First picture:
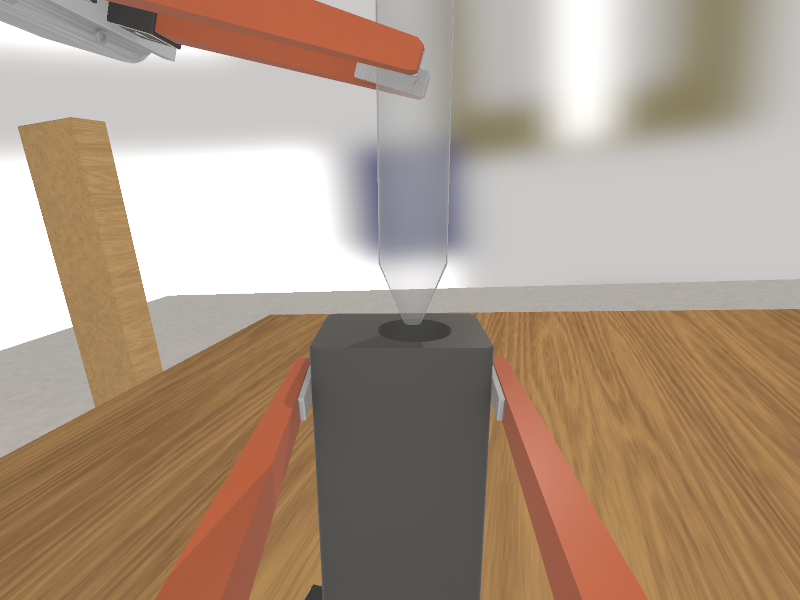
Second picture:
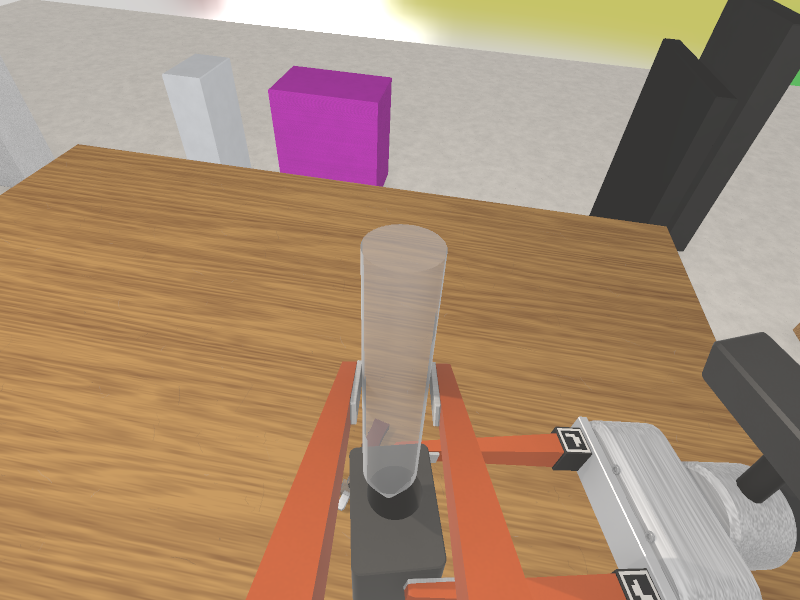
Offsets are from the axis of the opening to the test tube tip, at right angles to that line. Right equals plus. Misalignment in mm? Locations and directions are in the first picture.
-1 mm
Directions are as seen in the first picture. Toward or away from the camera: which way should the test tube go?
Toward the camera
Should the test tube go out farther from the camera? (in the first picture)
No
